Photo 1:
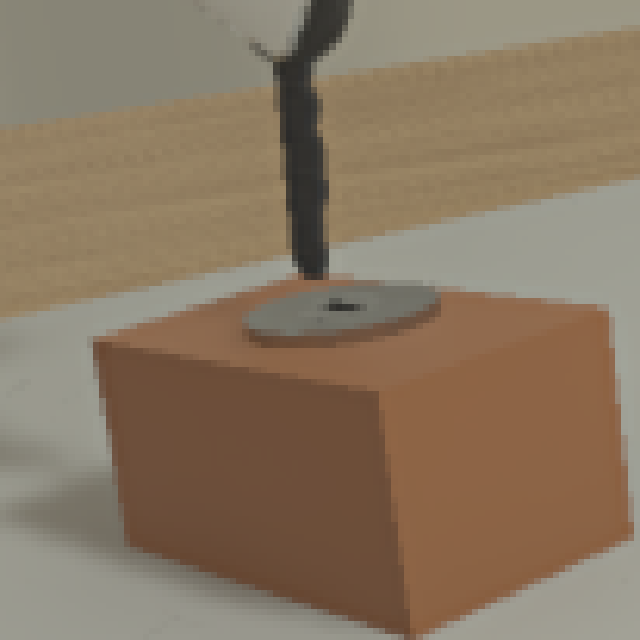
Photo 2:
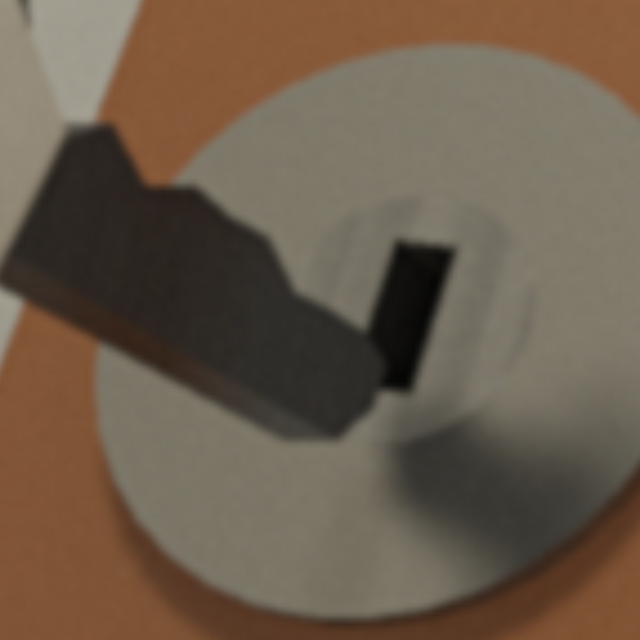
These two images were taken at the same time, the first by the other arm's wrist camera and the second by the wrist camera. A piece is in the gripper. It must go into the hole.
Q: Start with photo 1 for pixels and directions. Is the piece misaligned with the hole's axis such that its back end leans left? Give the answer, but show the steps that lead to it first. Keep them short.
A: Tip at [315, 279]
30 mm back along its center line: [298, 83]
If it were straight, that would be at [287, 85]
The difference has a component of 11.1 px right
At about 6.67 px/mm, that's 11.1 / 6.67 = 1.7 mm
Its back end leans asin(1.7 / 30) = 3° that way, so its tip points left
=> No
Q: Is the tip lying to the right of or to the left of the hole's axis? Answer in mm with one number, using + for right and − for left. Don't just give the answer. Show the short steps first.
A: Tip at [315, 279], hole at [340, 306]
Gap along the axis ≈ 4.1 mm
Pushed straight in, it lands at [319, 304]
Its miss has a component of 20.9 px left
Scale that way ≈ 6.52 px/mm
Offset = 20.9 / 6.52 = 3.2 mm
=> -3.2
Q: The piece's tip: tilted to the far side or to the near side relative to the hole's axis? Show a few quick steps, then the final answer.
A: If it were straight, the piece would be seen about 78° from end-on
It's seen about 80° from end-on
Its back end leans 80 - 78 = 2° to the far side, so its tip points to the near side
=> Near side
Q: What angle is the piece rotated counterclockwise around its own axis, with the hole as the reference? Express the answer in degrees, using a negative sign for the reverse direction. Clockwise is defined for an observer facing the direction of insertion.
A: +7
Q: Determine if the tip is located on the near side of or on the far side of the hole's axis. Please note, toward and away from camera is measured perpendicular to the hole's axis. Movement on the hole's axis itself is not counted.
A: Far side
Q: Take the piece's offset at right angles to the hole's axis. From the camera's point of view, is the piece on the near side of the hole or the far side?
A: The far side.
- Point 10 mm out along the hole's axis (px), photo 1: [331, 243]
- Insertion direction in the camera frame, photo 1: [0.15, 0.95, 0.26]
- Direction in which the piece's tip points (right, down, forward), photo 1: [0.09, 0.97, 0.22]
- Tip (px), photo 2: [354, 385]
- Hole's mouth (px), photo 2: [403, 316]
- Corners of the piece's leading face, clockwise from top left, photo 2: [332, 364], [384, 363], [376, 405], [323, 407]
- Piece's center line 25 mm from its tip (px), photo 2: [82, 217]
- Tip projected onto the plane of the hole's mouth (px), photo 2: [384, 406]
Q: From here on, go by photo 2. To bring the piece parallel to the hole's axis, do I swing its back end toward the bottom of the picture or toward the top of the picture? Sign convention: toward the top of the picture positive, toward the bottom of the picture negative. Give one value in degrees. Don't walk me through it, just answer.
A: 0
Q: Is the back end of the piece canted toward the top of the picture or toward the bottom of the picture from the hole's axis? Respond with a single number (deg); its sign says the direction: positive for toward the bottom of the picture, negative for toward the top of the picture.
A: 0
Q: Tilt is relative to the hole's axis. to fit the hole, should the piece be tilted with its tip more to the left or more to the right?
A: left
